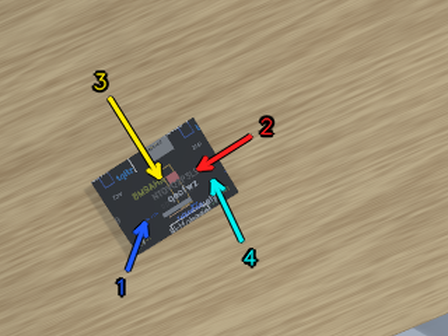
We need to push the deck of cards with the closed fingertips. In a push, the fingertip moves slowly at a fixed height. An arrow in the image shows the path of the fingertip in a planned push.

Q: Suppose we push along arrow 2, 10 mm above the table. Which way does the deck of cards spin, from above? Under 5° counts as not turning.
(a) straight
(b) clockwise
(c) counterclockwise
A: a
